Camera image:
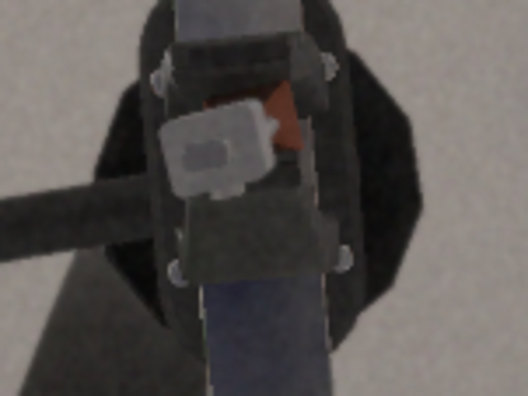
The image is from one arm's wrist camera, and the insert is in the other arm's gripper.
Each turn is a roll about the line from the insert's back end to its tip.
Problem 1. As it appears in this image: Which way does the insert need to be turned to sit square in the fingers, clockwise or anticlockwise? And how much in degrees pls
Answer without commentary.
clockwise, 8°
